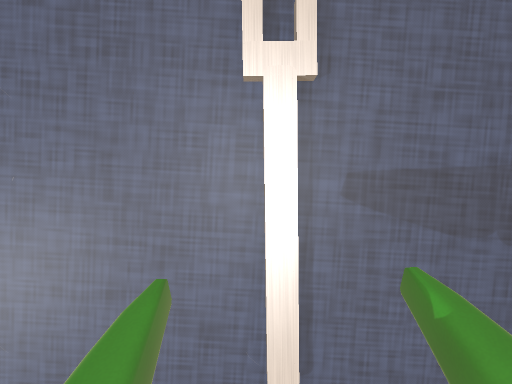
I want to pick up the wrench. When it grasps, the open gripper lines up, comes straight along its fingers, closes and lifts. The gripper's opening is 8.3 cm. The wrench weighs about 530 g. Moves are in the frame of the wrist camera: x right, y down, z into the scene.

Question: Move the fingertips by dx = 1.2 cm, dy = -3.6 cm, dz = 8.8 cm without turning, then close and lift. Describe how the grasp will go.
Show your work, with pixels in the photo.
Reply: Open fingertips: (226, 190) and (357, 184)
Their height above the table: 0.6 cm
Way in: clear.
The fingers overlap it by 0.9 cm from their tips.
Width at the pads: 1.9 cm
Once gripped, the pads press on it head-on.
Weight: about 530 g
Center of mass: (280, 181)
The pads can hold that.
Answer: It's held firmly, and lifts cleanly.

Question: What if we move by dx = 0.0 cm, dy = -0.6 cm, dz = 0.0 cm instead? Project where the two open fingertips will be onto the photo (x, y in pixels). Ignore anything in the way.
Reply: (169, 273) and (402, 262)

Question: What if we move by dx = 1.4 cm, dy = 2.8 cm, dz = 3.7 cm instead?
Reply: (221, 324) and (396, 315)

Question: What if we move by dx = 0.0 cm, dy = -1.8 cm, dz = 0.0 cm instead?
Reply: (169, 238) and (402, 228)

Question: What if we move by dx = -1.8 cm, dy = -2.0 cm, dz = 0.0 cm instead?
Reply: (118, 233) and (350, 222)
